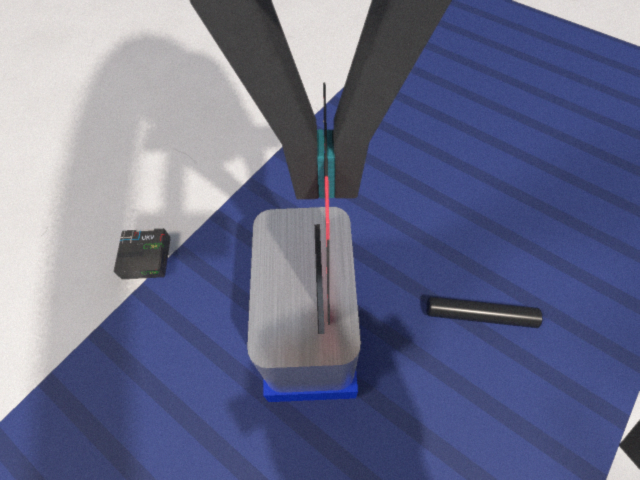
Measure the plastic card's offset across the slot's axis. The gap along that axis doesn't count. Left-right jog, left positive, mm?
4.1 mm
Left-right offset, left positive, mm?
-4.1 mm
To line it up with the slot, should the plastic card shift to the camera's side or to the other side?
the camera's side
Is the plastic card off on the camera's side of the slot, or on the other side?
the other side
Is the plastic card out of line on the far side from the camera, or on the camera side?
On the far side from the camera, 2.8 mm.
